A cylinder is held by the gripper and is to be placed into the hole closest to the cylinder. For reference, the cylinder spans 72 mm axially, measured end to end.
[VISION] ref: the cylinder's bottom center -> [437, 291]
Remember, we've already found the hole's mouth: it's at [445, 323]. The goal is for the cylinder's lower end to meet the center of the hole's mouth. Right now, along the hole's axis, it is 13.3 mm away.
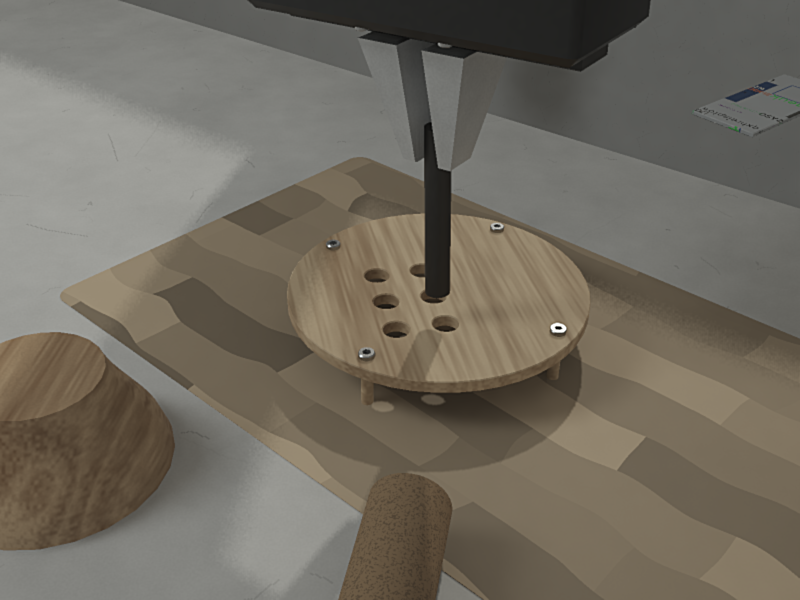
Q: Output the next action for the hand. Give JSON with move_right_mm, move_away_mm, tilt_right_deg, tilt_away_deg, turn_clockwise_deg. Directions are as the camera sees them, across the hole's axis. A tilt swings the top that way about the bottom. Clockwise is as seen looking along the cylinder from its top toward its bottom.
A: {"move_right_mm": 3.8, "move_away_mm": -3.7, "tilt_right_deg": 2, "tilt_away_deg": -2, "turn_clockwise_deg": 0}
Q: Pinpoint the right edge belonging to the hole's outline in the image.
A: [459, 323]
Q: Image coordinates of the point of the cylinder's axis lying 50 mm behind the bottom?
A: [437, 180]
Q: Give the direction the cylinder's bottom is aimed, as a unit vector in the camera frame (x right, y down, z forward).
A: [0.02, 0.84, 0.54]
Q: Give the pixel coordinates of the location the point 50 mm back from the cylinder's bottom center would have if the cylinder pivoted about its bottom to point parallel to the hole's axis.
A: [441, 182]
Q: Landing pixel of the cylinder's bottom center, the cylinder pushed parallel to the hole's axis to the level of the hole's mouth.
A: [436, 317]
